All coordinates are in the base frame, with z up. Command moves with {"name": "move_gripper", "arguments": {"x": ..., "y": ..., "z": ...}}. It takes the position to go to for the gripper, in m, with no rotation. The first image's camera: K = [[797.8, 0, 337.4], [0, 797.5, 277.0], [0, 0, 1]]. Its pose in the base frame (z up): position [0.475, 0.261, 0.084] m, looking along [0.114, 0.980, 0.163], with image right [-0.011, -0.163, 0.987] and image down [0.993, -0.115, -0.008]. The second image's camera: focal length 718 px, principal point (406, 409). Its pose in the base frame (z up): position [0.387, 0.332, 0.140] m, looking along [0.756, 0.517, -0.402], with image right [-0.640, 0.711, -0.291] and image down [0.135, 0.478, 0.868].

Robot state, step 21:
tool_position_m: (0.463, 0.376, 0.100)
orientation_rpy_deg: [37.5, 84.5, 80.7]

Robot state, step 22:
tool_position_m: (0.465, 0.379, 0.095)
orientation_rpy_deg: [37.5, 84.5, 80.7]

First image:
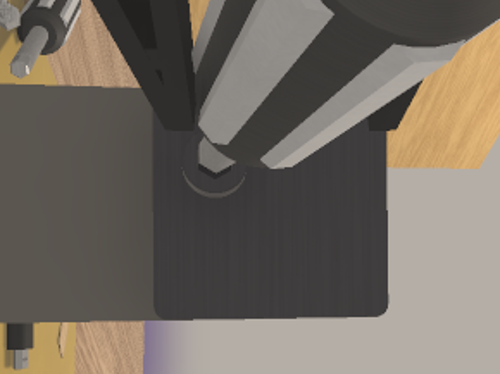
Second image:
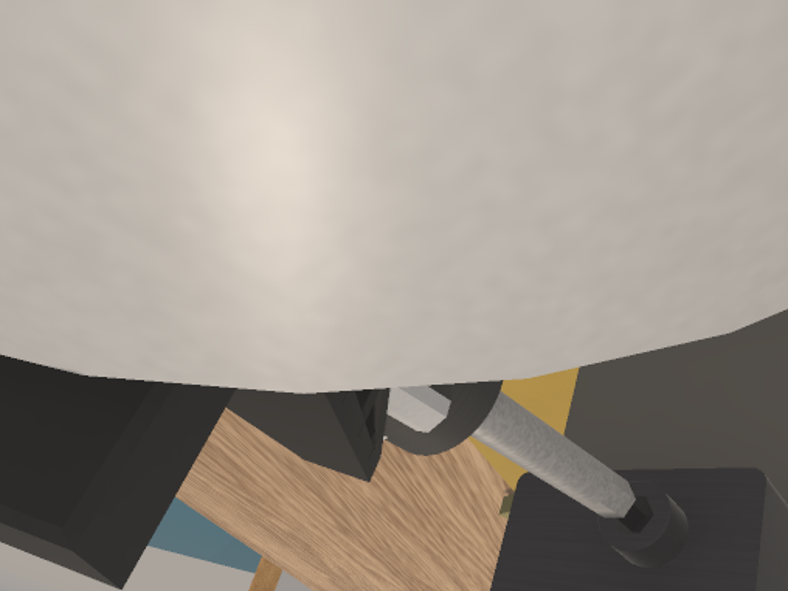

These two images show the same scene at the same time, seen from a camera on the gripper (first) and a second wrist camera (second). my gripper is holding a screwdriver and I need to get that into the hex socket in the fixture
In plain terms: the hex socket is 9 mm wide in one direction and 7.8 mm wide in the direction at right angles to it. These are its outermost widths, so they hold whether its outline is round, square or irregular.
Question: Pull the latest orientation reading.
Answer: [37.5, 84.5, 80.7]

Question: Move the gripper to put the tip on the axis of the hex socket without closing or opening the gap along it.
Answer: {"name": "move_gripper", "arguments": {"x": 0.465, "y": 0.379, "z": 0.095}}
